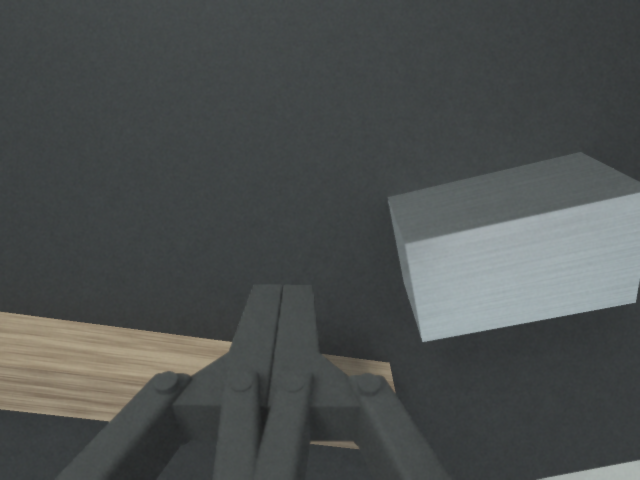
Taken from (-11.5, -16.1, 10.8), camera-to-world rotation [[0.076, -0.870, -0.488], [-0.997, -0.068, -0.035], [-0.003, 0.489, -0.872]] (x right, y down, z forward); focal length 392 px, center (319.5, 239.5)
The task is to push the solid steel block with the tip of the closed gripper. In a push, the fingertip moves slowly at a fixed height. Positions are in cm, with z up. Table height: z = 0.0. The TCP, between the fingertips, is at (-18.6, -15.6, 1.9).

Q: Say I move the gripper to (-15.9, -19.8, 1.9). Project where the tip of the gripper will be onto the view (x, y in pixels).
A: (451, 227)

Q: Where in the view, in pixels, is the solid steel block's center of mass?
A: (502, 246)

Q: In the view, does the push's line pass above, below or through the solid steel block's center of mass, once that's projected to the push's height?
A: Above it

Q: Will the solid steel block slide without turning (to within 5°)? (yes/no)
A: no
